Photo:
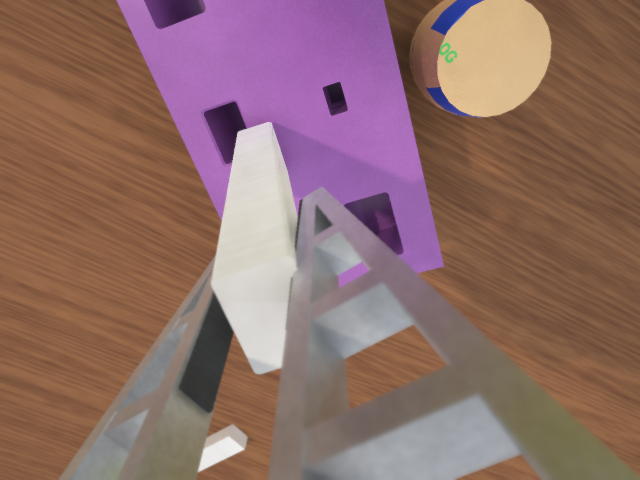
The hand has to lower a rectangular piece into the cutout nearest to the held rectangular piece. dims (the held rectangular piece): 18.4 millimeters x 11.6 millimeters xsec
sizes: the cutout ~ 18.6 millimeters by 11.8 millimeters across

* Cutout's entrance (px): [230, 134]
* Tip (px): [263, 153]
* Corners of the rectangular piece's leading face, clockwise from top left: [236, 131], [271, 121], [288, 173], [256, 183]
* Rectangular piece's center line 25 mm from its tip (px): [264, 177]
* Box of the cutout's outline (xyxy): [202, 101, 257, 165]
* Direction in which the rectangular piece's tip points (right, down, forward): [-0.13, -0.45, 0.88]
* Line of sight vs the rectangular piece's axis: 15°
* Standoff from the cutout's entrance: 3 mm
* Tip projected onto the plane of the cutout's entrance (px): [264, 150]
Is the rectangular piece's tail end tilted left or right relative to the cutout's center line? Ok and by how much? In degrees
10° right
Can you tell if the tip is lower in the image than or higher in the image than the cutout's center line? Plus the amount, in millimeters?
5 mm lower
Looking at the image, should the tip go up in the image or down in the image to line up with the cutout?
Up
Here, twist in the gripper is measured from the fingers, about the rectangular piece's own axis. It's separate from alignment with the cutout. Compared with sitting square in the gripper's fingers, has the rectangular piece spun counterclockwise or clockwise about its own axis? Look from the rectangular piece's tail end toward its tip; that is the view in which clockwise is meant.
Clockwise
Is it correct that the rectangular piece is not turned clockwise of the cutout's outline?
No
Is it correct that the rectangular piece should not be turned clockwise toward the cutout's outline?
Yes
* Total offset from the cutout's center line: 12 mm
